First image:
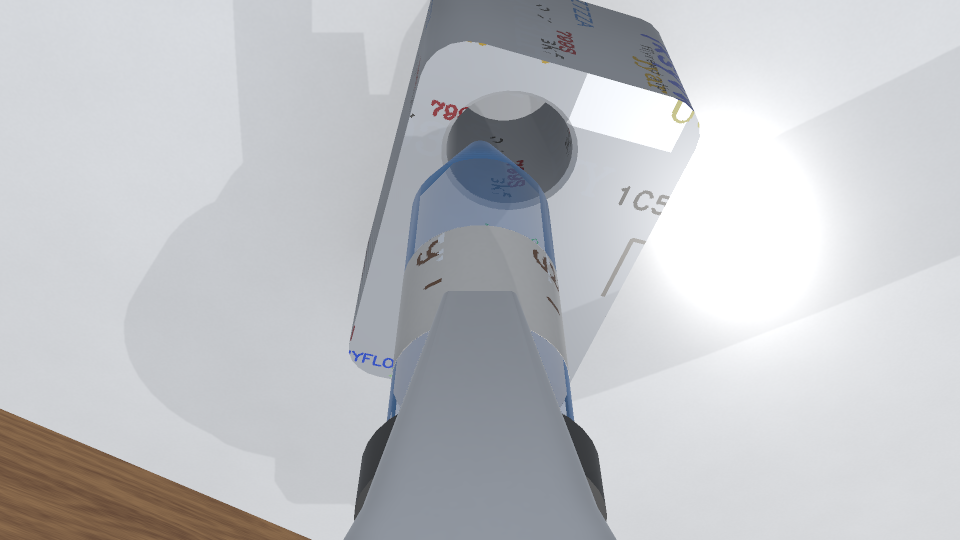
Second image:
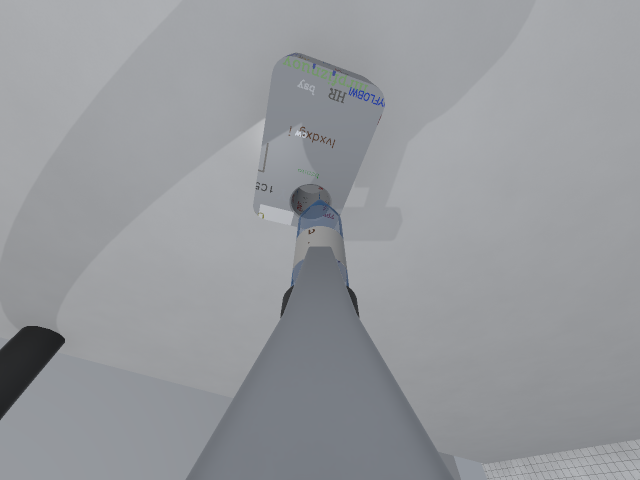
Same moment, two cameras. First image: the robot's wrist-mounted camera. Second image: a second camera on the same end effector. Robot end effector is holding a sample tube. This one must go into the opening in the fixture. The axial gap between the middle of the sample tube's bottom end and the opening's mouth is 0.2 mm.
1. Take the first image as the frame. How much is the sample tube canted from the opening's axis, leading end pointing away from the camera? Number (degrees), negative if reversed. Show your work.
If it were straight, the sample tube would be seen about 31° from end-on
It's seen about 31° from end-on
Its back end leans 31 - 31 = 0°
=> 0

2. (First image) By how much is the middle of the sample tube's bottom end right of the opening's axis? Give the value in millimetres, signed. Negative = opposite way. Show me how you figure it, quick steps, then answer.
Leading end at [480, 154], opening at [509, 153]
Gap along the axis ≈ 0.2 mm
Pushed straight in, it lands at [480, 153]
Its miss has a component of 29.2 px left
Scale that way ≈ 5.62 px/mm
Offset = 29.2 / 5.62 = 5.2 mm
=> -5.2

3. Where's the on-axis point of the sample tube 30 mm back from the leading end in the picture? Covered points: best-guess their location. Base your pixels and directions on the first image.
[480, 258]

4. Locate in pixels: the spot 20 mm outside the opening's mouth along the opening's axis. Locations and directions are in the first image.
[513, 218]

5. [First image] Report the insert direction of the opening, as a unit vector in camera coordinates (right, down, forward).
[0.00, -0.63, 0.78]

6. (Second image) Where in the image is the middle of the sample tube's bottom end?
[319, 203]

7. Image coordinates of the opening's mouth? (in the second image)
[310, 203]

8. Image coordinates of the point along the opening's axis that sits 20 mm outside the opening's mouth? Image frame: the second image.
[309, 224]

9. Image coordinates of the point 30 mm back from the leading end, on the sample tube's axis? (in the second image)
[319, 236]

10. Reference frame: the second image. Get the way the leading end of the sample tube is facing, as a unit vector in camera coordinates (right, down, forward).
[0.00, -0.63, 0.78]

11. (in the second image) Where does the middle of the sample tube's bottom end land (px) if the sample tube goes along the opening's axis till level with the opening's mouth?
[319, 203]

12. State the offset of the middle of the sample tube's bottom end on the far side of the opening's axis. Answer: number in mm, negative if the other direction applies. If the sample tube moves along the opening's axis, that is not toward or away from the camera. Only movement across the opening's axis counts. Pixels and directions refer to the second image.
-0.2

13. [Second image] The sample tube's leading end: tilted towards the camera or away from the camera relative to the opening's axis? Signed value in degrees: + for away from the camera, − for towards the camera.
0
